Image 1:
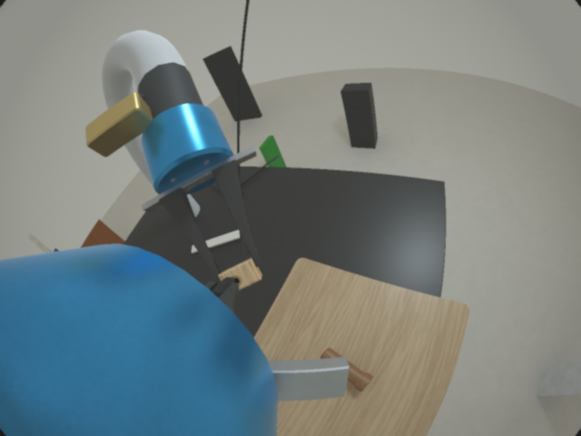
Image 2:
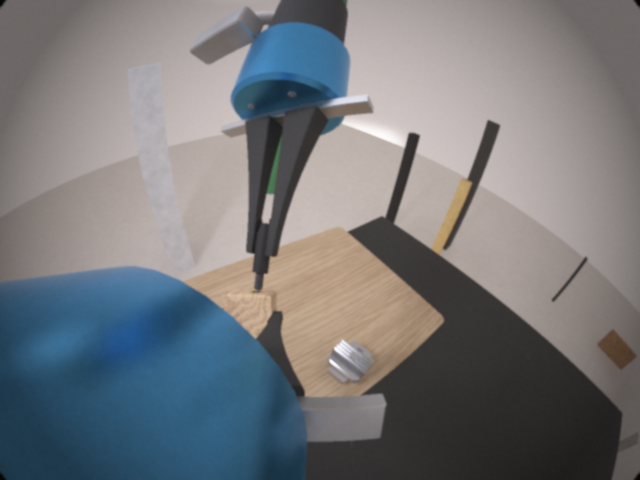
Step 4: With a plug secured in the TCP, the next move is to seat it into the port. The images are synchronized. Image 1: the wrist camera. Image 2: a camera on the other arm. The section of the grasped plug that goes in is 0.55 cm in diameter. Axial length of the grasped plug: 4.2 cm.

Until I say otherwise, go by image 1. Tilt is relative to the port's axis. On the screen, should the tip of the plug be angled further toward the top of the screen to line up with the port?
No
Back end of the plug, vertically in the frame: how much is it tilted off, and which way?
6.3°, down
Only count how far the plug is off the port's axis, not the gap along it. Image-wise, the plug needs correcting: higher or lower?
Lower
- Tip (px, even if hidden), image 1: [232, 279]
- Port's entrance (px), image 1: [236, 281]
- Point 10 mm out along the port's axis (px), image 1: [234, 283]
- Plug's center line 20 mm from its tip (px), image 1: [225, 286]
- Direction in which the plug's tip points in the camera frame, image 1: [-0.02, 0.00, 1.00]
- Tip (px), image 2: [258, 289]
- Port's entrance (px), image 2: [256, 291]
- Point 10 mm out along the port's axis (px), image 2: [256, 276]
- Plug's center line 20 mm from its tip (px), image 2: [261, 258]
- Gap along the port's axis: 2 mm
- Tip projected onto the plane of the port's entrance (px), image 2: [258, 292]
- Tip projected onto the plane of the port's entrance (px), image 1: [232, 279]
